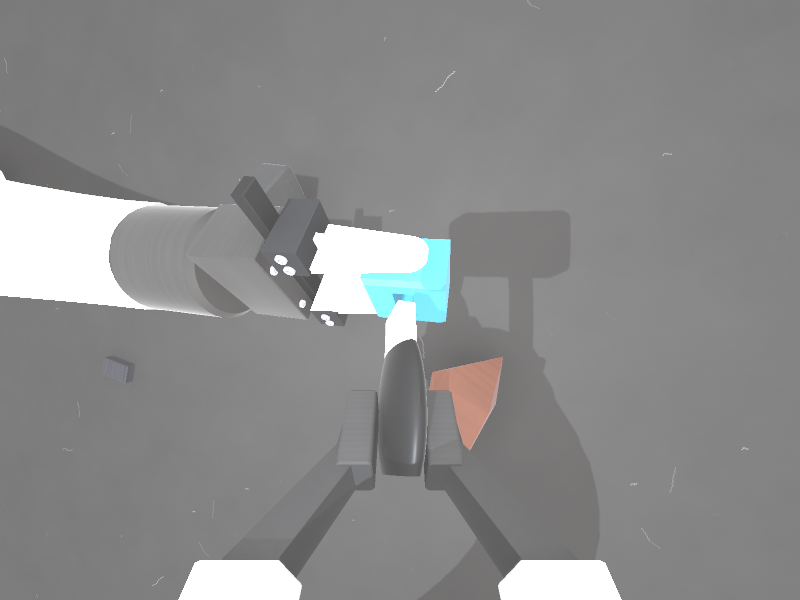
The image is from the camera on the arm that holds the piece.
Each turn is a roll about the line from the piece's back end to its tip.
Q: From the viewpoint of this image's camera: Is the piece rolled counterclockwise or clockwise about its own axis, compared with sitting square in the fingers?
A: Clockwise
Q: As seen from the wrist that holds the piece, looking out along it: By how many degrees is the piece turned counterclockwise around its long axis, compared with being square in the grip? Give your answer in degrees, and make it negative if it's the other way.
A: -16.6
